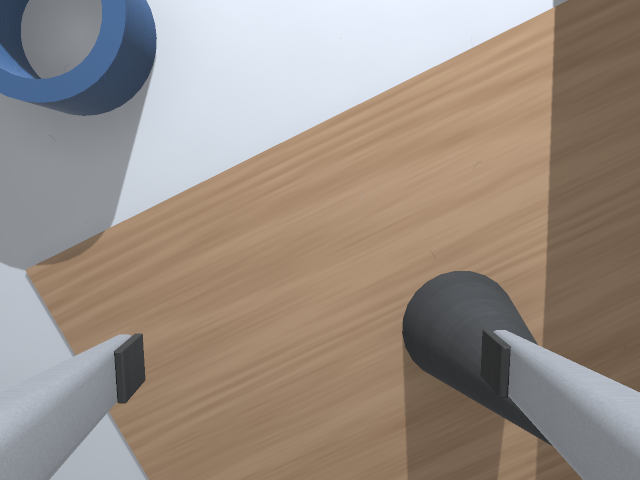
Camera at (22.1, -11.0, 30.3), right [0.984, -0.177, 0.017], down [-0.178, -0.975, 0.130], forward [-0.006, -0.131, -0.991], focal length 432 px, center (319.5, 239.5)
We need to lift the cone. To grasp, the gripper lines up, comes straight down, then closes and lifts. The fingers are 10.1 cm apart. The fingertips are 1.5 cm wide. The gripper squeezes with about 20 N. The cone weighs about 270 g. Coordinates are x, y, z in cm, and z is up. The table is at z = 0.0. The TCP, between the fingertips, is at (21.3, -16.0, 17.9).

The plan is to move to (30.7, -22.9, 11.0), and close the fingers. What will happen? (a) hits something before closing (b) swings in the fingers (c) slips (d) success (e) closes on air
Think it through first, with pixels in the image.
Open fingertips: (428, 400) and (638, 397)
Their height above the table: 11.0 cm
Way in: clear.
The fingers overlap it by 2.6 cm from their tips.
Width at the pads: 2.8 cm
Once gripped, the pads press on it about 15° from head-on.
Weight: about 270 g
Center of mass: (481, 348), 0.3 cm horizontally from the middle of where it's gripped
The pads can hold that.
Answer: d

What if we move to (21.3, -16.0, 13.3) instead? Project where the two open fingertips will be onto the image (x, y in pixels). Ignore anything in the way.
(188, 311) and (437, 309)

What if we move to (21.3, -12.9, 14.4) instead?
(161, 238) and (433, 236)

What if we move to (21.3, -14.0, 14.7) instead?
(165, 269) and (440, 266)
